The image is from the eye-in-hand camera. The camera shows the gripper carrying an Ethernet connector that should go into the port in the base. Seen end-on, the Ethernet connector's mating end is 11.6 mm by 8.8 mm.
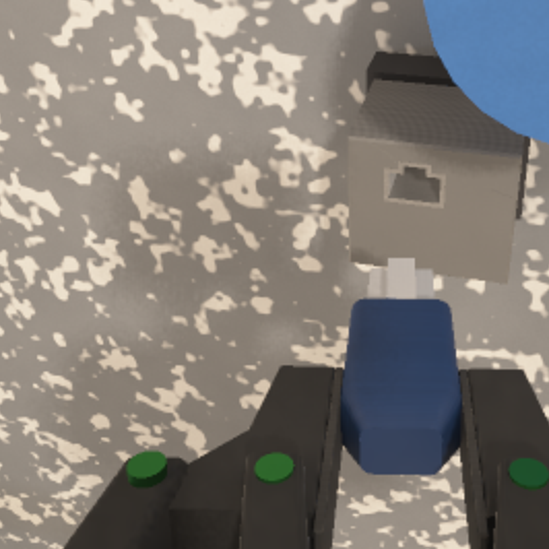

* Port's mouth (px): [414, 188]
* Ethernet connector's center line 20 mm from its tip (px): [401, 343]
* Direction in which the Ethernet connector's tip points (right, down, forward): [0.04, -0.30, 0.95]
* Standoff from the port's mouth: 36.1 mm
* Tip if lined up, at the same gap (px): [384, 291]
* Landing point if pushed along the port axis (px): [428, 180]
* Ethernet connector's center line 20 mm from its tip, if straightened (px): [380, 362]
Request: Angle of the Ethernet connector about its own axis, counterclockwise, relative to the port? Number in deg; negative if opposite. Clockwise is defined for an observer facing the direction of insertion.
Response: 2
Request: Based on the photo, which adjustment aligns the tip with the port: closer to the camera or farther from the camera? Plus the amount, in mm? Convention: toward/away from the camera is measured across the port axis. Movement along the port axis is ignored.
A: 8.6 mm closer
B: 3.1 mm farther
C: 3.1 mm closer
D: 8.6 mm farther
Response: B
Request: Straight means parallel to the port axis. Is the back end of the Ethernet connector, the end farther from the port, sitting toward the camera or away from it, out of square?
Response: Toward the camera
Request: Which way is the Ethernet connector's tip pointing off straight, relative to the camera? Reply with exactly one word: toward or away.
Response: away
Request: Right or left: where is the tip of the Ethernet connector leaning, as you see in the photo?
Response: left
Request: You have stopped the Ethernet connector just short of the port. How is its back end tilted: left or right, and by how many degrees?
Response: Right, 7°
